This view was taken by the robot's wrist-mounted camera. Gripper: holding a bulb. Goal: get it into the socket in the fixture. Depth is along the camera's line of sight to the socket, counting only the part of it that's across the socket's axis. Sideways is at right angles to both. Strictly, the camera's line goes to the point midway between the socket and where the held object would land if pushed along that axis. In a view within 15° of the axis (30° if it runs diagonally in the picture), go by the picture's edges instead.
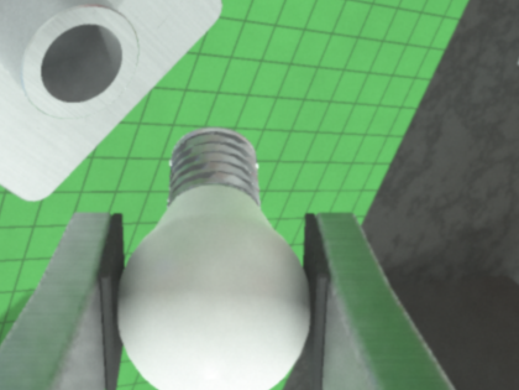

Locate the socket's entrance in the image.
(82, 64)
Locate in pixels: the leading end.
(213, 158)
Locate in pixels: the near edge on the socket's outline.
(56, 37)
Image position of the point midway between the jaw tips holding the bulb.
(213, 267)
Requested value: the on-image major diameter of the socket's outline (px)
88 px
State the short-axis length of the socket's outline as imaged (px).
71 px
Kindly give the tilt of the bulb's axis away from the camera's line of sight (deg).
40°
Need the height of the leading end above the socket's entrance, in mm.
35.0 mm
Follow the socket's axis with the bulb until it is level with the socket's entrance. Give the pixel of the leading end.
(132, 74)
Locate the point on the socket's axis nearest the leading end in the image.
(160, 151)
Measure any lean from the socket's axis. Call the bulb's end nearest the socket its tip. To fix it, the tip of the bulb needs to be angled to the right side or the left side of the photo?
It needs to be angled to the left side.
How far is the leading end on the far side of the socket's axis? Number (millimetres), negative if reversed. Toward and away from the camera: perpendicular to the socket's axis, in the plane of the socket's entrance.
+11.2
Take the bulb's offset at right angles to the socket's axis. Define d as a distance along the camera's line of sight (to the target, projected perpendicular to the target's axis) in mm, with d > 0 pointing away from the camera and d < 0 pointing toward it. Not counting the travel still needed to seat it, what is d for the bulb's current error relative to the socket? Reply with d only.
11.2
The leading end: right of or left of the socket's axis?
Right
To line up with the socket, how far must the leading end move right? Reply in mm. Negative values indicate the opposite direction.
-6.4
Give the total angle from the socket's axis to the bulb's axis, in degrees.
31°
